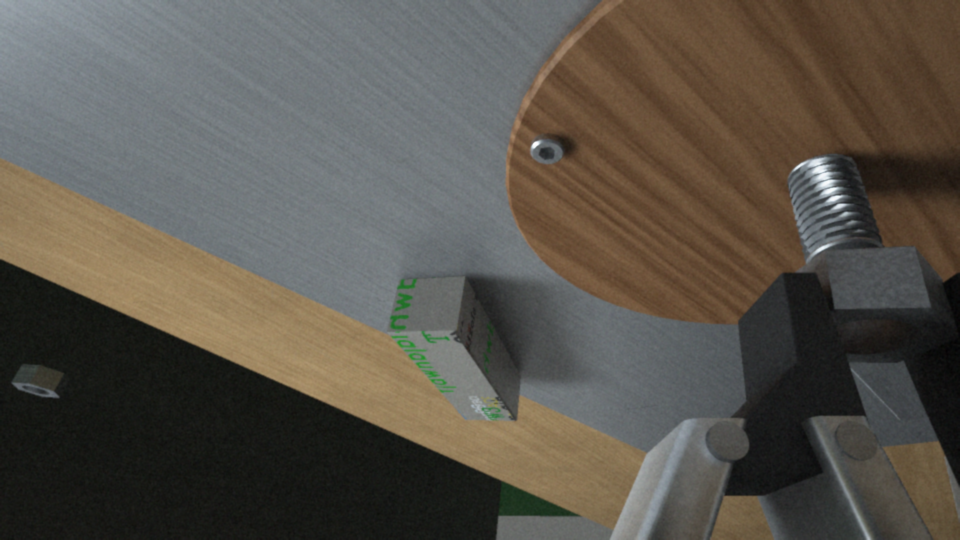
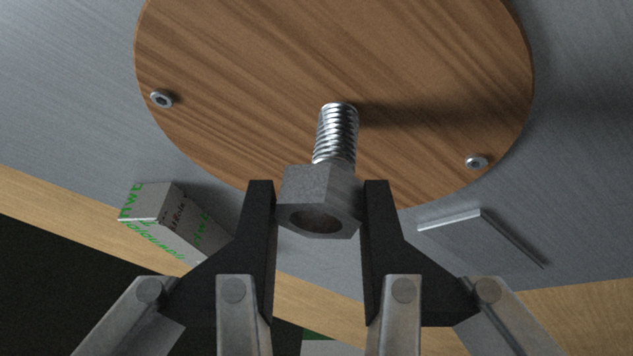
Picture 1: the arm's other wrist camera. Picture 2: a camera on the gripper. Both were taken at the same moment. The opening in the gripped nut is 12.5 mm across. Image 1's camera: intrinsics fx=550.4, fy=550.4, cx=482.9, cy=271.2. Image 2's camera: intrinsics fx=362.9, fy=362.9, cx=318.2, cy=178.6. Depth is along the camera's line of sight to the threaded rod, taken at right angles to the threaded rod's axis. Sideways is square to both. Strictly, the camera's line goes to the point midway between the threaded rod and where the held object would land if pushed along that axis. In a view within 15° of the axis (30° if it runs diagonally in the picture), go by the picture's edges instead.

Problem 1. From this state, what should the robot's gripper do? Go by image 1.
Tilt the gripped nut's tail end 4° right, pivoting on its leading end. Move the gripped nut 0.7 mm left and 4.4 mm to the far side. Then slide it straight on.
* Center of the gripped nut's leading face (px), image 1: (856, 279)
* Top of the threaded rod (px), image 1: (845, 259)
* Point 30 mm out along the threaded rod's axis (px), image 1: (894, 431)
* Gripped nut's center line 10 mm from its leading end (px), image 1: (867, 336)
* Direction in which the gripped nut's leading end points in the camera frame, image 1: [0.16, -0.85, 0.49]
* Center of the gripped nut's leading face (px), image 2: (322, 184)
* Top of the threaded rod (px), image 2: (332, 171)
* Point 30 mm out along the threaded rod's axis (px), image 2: (319, 284)
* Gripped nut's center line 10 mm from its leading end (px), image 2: (315, 221)
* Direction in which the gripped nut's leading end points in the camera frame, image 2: [0.16, -0.85, 0.49]
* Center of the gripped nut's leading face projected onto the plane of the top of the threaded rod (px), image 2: (325, 161)
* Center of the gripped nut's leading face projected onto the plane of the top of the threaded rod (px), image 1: (846, 245)
